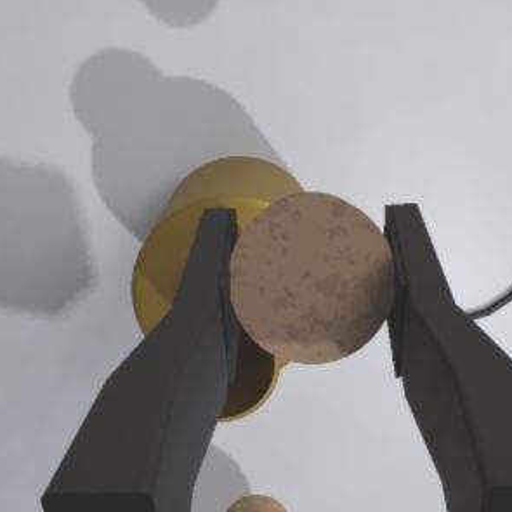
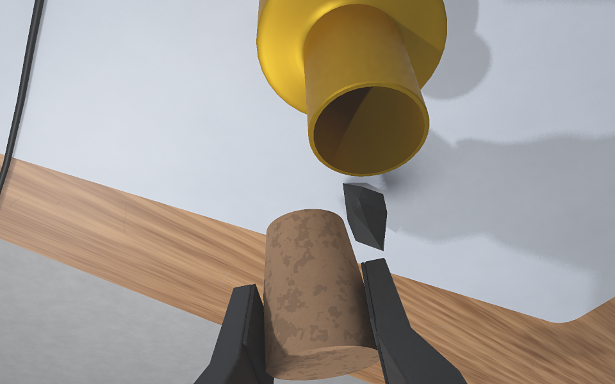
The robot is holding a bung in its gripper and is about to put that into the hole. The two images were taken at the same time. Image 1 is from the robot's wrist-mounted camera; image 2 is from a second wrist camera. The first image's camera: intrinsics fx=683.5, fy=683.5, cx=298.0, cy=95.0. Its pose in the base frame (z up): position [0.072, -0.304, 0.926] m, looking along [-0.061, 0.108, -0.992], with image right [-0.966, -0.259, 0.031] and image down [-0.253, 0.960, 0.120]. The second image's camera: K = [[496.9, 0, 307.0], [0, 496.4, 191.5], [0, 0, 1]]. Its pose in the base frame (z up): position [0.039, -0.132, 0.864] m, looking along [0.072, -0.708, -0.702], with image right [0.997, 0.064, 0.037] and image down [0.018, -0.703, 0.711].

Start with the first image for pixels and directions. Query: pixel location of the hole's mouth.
(217, 364)
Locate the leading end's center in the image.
(311, 246)
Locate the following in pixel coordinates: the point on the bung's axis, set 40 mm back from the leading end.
(312, 276)
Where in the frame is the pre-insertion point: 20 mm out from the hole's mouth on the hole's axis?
(209, 409)
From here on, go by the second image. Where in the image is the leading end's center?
(305, 230)
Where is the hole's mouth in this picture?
(368, 133)
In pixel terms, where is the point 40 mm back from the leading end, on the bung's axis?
(323, 358)
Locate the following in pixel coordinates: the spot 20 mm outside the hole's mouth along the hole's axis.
(379, 186)
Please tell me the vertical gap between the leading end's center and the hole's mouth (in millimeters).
3 mm
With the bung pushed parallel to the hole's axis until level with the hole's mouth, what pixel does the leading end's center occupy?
(305, 223)
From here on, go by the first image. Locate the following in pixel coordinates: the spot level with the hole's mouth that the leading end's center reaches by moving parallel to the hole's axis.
(310, 242)
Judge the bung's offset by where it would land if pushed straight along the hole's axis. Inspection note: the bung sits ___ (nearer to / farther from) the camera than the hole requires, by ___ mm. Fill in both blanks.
Nearer to, 33 mm
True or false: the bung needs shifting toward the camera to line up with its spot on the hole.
False
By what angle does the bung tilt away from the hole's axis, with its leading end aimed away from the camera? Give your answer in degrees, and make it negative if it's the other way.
11
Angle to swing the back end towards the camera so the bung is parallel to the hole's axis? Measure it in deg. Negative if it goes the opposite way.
-11
